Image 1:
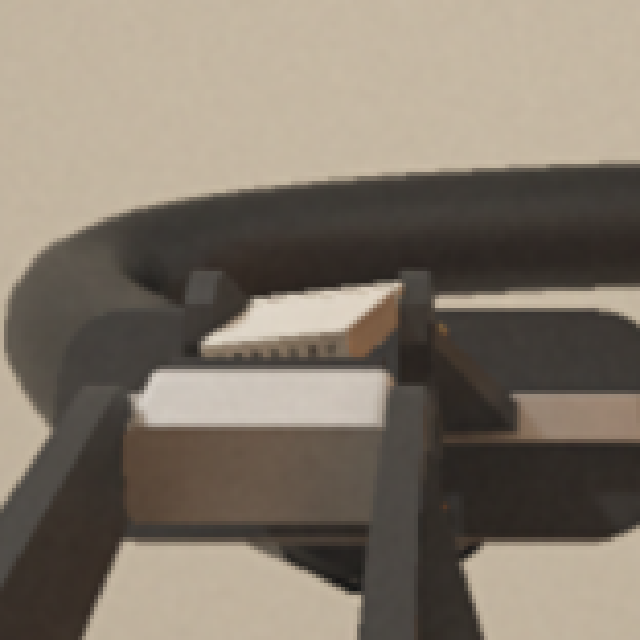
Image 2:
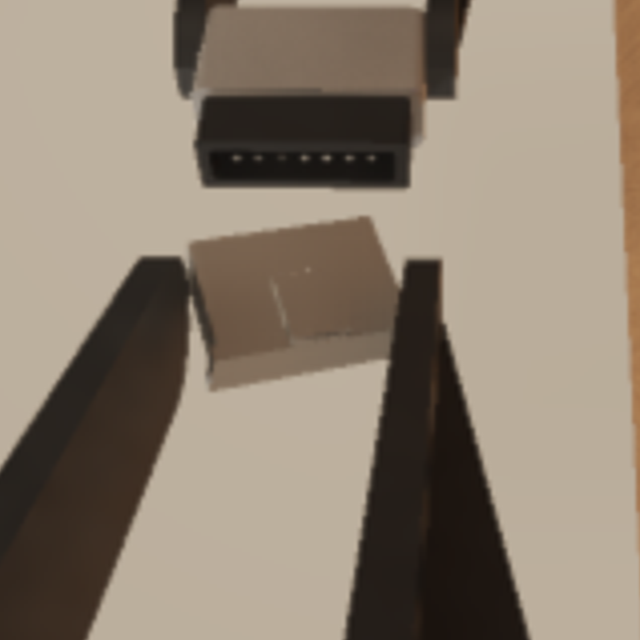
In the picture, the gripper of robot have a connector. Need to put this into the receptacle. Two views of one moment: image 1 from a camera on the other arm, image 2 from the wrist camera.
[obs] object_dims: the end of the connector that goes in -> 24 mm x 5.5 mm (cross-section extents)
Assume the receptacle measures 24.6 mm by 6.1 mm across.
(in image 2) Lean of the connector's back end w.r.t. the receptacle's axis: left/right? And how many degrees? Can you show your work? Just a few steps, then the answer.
Leading end at (278, 240)
10 mm back along its center line: (299, 304)
If it were straight, that would be at (269, 307)
The difference has a component of 29.7 px right
At about 8.26 px/mm, that's 29.7 / 8.26 = 3.6 mm
Its back end leans asin(3.6 / 10) = 21° that way, so its leading end points left
Final answer: 21° right

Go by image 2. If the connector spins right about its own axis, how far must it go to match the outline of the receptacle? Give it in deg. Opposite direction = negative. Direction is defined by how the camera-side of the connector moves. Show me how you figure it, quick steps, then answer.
Across its leading end, its midline runs from (184, 254) to (367, 227)
Matched to the receptacle, that would run from (184, 269) to (368, 213)
So it's rolled about 14° right
Final answer: -14

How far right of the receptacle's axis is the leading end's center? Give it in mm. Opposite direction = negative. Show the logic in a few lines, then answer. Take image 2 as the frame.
Leading end at (278, 240), receptacle at (303, 166)
Gap along the axis ≈ 12.0 mm
Pushed straight in, it lands at (288, 166)
Its miss has a component of 14.7 px left
Scale that way ≈ 7.59 px/mm
Offset = 14.7 / 7.59 = 1.9 mm
Final answer: -1.9

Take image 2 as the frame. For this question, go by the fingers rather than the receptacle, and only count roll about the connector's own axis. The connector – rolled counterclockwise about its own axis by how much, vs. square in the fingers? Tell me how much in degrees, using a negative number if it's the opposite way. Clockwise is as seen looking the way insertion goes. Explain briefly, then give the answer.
Across its leading end, its midline runs from (184, 254) to (367, 227)
Square in the fingers, that would run from (184, 269) to (368, 213)
So it's rolled about 14° clockwise
Final answer: -14
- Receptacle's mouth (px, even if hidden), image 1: (279, 390)
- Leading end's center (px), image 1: (275, 354)
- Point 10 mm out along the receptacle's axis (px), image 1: (288, 361)
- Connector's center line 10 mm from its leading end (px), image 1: (307, 329)
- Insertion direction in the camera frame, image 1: [0.00, 0.21, -0.98]
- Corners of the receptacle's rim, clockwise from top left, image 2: (207, 150), (395, 151), (397, 181), (212, 180)
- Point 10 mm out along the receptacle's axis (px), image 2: (295, 227)
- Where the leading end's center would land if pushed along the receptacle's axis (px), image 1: (264, 389)

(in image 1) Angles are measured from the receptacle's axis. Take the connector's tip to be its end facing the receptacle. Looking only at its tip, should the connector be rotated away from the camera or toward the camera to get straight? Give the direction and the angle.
Toward the camera, 7°

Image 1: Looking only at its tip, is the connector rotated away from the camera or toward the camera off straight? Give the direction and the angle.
Away from the camera, 7°

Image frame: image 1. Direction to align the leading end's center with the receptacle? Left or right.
Right

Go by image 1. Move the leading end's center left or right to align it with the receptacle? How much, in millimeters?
2.0 mm right
